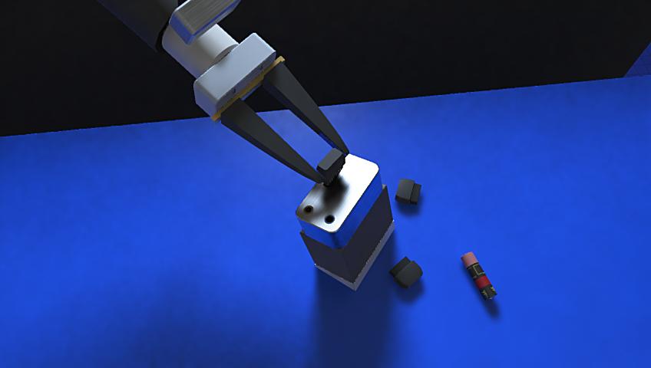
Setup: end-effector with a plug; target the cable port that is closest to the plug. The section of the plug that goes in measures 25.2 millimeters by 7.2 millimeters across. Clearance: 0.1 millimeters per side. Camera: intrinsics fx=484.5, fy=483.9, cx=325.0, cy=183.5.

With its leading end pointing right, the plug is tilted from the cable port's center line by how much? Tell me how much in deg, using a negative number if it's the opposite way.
-4
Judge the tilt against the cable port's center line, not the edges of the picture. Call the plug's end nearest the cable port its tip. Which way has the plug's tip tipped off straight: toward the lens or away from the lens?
Away from the lens, by 7°.
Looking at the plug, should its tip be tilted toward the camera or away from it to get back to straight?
toward
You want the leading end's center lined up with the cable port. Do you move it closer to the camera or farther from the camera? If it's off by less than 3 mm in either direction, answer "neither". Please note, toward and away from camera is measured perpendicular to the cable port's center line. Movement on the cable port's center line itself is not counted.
neither
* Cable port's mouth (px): (332, 176)
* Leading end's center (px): (332, 174)
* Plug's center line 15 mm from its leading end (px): (331, 165)
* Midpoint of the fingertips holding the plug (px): (335, 168)
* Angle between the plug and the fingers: 68 deg
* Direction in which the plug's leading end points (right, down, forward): [0.11, 0.51, 0.85]
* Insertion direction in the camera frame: [0.21, 0.58, 0.79]
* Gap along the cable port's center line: 5.1 mm
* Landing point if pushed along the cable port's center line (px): (333, 177)
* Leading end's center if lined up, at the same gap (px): (331, 173)
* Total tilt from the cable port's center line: 8 deg
